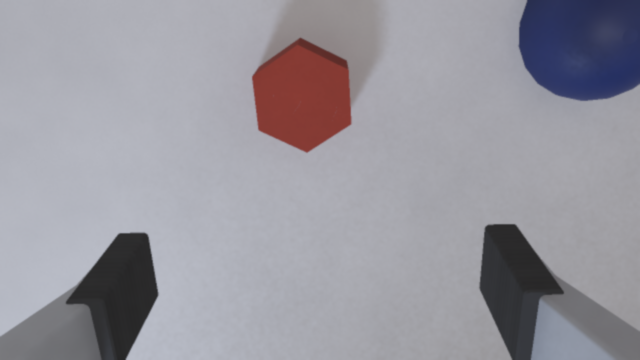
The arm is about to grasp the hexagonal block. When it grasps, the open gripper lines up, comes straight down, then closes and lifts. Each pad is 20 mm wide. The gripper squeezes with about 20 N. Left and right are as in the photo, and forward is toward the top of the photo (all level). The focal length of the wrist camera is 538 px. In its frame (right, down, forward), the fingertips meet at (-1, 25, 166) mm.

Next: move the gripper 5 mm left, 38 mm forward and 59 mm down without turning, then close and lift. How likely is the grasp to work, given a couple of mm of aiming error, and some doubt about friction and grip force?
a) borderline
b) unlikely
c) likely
c

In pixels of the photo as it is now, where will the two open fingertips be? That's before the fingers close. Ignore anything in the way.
(176, 101) and (440, 93)

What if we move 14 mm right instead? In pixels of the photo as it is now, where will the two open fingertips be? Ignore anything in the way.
(200, 266) and (528, 259)

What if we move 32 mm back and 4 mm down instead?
(169, 341) and (467, 335)

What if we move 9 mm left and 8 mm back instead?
(130, 287) and (450, 280)
